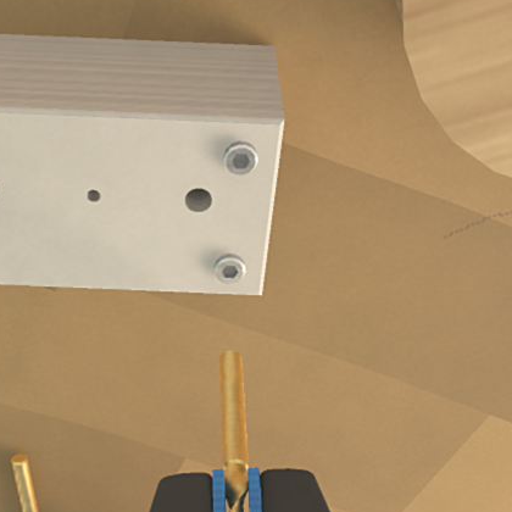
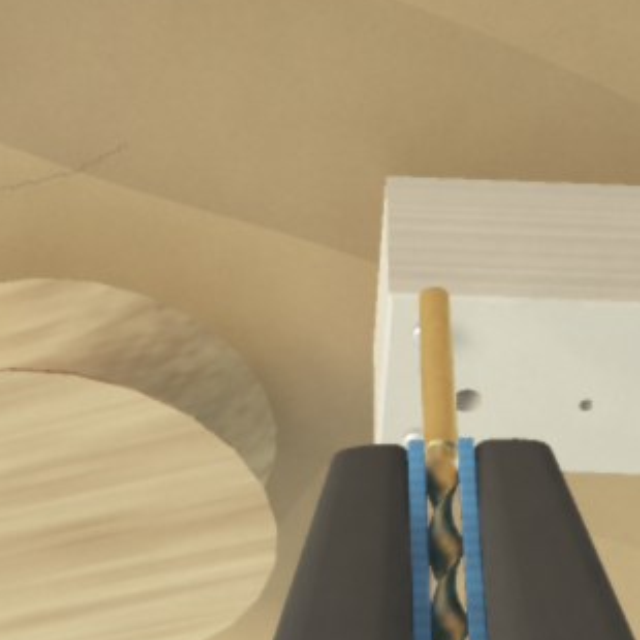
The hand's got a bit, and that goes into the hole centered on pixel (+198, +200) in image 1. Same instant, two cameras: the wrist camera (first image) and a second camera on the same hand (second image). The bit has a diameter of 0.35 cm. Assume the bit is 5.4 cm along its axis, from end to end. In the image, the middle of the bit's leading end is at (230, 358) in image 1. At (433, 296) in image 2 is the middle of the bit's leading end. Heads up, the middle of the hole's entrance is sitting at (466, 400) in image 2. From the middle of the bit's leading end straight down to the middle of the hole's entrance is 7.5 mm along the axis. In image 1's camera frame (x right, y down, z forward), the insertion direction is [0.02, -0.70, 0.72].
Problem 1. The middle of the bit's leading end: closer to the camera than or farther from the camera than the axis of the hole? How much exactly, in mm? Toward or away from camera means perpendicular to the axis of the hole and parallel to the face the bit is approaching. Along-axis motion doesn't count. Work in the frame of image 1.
23.4 mm farther
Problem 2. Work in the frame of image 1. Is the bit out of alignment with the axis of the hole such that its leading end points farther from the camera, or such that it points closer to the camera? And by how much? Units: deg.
0°
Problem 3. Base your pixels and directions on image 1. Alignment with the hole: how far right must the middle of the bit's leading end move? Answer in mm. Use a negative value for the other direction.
-4.2
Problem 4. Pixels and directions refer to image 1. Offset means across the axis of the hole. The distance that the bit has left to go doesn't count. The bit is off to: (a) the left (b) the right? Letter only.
b
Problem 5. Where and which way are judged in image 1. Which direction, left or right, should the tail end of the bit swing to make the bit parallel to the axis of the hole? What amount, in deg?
0°
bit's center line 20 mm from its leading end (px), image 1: (234, 448)
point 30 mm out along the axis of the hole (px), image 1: (199, 329)
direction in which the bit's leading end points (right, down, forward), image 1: [0.02, -0.69, 0.72]
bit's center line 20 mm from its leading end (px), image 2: (439, 424)
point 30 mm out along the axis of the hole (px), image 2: (480, 588)
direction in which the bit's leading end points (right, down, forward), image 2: [0.02, -0.69, 0.72]
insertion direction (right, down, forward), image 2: [0.02, -0.69, 0.73]
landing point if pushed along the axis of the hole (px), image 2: (431, 255)
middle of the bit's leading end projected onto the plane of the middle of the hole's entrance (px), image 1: (229, 327)
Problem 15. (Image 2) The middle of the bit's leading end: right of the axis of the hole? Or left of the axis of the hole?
left
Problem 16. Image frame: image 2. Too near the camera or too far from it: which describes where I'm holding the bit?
Too near the camera.
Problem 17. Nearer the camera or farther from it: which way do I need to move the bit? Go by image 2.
Farther from it.
